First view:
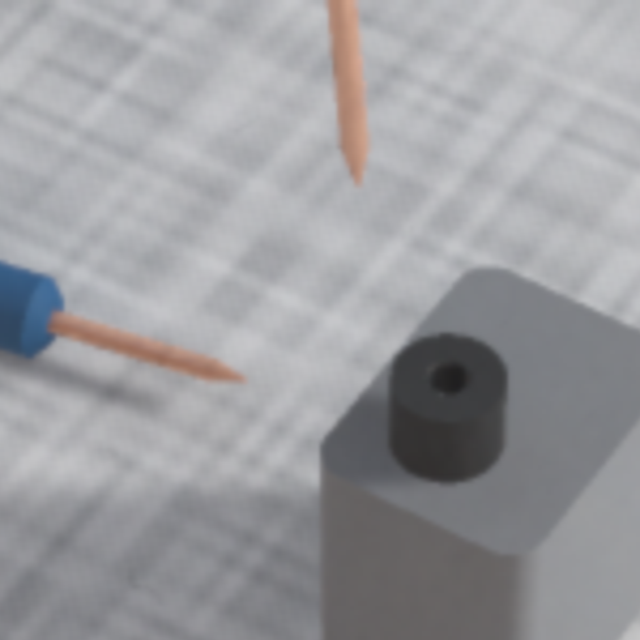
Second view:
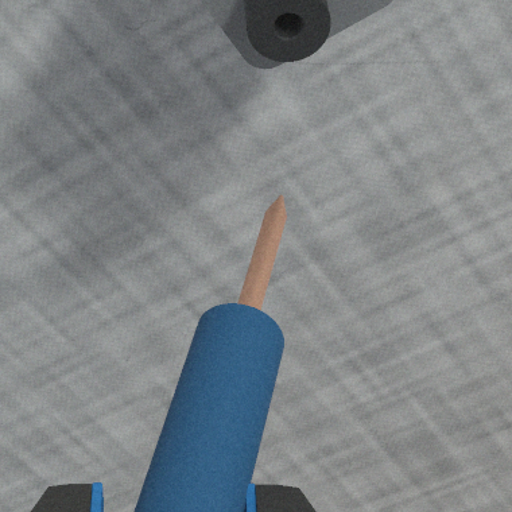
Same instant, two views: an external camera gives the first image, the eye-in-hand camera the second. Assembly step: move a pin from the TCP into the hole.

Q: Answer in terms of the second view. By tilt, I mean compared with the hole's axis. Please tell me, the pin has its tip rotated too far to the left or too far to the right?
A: Too far to the right.

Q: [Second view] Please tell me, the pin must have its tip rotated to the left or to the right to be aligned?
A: To the left.

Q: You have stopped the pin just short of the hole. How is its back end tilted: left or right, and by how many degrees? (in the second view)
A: Left, 14°

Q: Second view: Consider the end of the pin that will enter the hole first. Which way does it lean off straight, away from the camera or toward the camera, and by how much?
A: Away from the camera, 4°

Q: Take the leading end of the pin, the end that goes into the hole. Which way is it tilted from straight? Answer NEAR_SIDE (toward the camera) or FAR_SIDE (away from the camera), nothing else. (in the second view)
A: FAR_SIDE

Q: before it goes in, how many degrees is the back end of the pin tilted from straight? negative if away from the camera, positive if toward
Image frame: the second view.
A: +4°

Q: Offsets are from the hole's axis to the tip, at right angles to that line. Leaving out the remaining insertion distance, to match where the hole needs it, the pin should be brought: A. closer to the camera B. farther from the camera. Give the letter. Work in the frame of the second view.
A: A

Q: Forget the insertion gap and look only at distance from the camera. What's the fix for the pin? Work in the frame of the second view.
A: Move it toward the camera.

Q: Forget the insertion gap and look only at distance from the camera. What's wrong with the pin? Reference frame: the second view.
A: Too far from the camera.

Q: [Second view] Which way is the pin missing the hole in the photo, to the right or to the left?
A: It's missing it to the left.

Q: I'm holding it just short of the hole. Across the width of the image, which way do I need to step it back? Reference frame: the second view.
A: To the right.

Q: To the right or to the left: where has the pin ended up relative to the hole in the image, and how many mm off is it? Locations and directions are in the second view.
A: To the left, 5 mm
